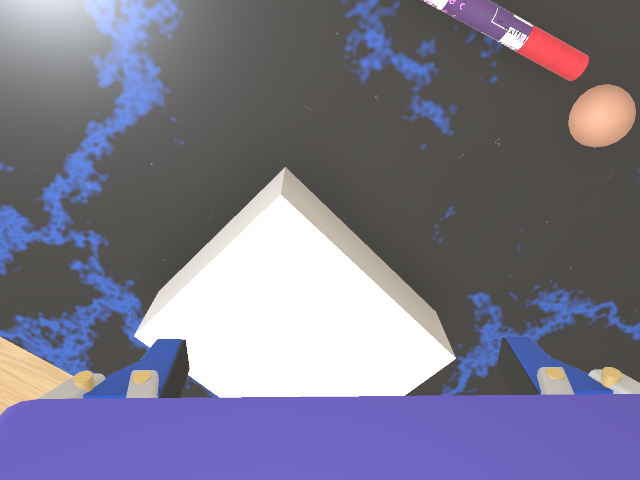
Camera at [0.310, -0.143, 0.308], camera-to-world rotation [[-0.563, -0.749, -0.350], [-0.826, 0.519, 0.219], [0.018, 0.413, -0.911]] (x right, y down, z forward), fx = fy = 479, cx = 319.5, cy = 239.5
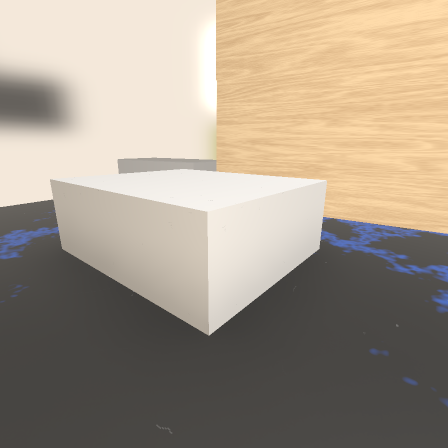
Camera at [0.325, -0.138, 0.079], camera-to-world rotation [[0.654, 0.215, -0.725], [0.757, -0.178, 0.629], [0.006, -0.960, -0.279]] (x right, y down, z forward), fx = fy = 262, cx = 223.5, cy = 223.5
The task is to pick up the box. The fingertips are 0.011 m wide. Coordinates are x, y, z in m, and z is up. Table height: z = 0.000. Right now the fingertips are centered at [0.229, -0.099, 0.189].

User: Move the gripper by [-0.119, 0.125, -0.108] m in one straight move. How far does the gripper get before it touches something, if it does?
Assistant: All the way

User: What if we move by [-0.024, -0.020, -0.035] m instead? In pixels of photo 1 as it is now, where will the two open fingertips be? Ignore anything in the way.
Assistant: [293, 313] and [542, 312]
